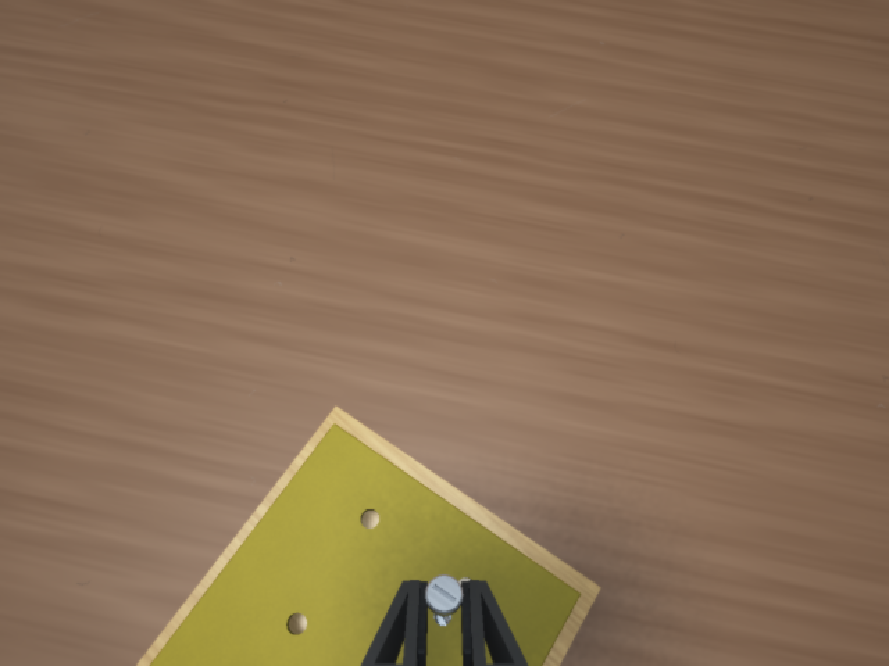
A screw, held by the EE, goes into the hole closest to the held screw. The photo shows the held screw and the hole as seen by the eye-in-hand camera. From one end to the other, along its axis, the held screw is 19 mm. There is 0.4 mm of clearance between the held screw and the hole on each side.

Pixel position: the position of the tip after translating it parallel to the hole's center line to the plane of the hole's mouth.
(442, 615)
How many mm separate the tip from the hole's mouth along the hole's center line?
Can't tell exactly when looking along the axis: about 0 to 11 mm. A side view would help.
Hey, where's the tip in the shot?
(442, 616)
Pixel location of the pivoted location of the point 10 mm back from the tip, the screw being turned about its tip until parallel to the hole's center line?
(443, 618)
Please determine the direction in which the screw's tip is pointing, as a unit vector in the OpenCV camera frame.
[-0.02, 0.61, 0.79]
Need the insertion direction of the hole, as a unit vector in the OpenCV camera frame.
[-0.03, 0.38, 0.92]
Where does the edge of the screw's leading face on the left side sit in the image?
(433, 616)
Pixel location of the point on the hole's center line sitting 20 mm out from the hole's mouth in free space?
(471, 586)
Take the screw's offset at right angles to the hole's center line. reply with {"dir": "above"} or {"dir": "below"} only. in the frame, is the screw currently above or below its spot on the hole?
{"dir": "below"}
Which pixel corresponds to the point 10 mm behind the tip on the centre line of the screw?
(443, 604)
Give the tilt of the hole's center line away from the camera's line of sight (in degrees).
3 degrees
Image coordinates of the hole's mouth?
(466, 588)
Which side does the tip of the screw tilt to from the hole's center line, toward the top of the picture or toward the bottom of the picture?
down
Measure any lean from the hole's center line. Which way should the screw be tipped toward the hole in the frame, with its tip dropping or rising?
rising
